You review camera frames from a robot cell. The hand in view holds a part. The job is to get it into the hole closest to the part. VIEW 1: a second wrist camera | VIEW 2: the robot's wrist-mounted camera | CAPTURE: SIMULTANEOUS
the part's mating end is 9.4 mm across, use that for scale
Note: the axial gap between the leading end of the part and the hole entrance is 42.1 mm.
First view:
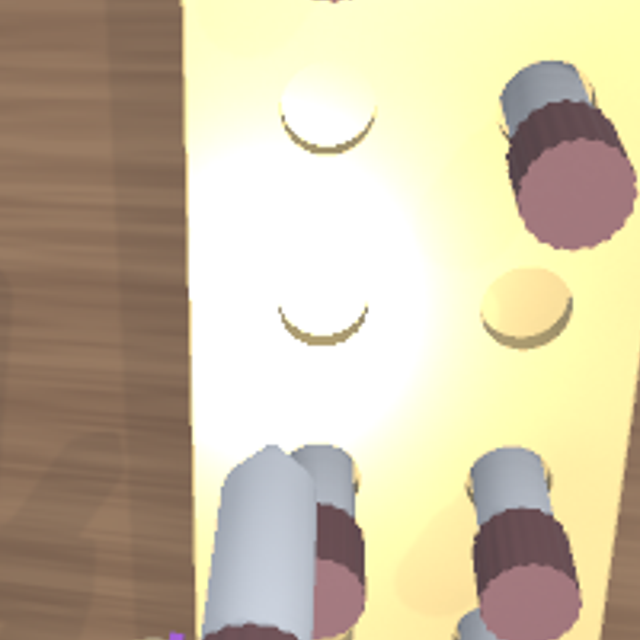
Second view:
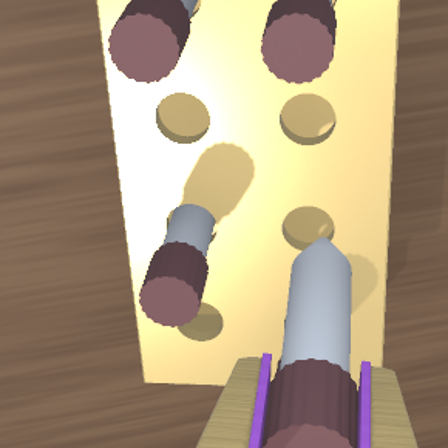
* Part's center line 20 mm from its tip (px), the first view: [263, 562]
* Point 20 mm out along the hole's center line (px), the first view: [321, 379]
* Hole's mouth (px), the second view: [307, 119]

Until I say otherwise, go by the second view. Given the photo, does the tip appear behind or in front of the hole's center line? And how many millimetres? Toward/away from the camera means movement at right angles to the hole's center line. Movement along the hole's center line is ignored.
2 mm behind
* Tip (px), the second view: [323, 243]

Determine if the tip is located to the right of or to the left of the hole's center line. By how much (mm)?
5 mm right

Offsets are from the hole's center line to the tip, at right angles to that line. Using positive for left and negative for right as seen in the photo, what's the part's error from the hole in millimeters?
-5 mm
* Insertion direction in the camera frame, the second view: [0.10, -0.56, 0.82]
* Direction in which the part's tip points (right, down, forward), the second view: [0.09, -0.56, 0.82]
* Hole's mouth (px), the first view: [323, 306]
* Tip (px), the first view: [272, 454]

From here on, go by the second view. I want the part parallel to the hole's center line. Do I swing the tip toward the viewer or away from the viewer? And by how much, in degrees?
0 degrees
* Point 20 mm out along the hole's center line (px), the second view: [301, 166]
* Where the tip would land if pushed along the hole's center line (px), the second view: [332, 132]
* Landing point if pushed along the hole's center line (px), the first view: [284, 287]

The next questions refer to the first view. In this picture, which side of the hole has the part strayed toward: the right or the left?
It has strayed toward the left.

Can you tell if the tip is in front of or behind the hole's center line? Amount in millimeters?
2 mm in front

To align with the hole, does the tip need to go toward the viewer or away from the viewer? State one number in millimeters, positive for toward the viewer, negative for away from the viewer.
-2
